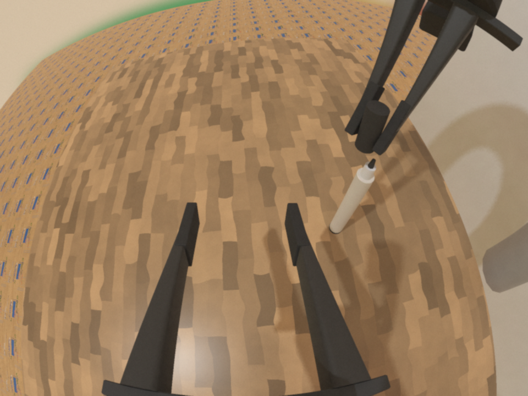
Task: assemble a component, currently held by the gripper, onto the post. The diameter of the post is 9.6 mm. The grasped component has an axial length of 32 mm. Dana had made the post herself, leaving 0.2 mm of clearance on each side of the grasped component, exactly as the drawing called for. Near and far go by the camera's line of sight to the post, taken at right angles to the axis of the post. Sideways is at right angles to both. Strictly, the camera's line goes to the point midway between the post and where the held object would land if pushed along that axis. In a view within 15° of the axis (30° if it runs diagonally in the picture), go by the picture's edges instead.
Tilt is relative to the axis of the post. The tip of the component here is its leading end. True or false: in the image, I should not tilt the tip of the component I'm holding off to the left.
False
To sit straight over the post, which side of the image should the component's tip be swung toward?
Left
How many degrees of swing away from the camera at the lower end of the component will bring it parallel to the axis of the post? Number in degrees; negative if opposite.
0
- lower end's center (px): (364,146)
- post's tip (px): (373,160)
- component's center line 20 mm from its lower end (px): (373,122)
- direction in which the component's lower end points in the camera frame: [0.05, 0.52, 0.85]
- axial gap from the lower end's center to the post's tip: 11.9 mm
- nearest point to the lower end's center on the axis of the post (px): (379,148)
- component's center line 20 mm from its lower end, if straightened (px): (374,123)
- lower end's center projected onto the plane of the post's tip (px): (359,157)
